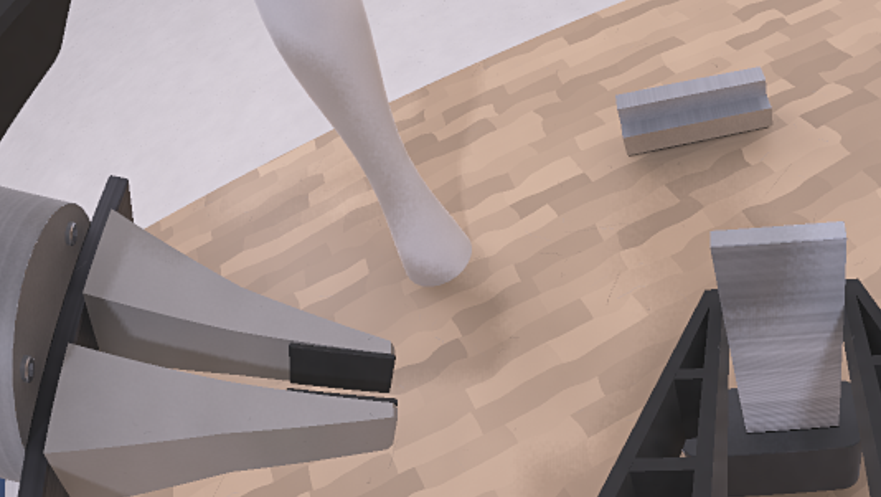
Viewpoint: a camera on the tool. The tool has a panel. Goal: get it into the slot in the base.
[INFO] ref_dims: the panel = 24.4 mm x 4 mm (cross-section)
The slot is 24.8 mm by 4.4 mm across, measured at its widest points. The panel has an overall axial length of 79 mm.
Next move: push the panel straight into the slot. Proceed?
Yes. It's lined up and straight, so guide it straight in.
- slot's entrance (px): (792, 423)
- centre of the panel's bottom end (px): (792, 423)
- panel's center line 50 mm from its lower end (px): (784, 322)
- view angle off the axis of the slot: 25 degrees
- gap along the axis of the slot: 0.2 mm
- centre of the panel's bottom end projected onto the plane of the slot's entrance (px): (792, 423)
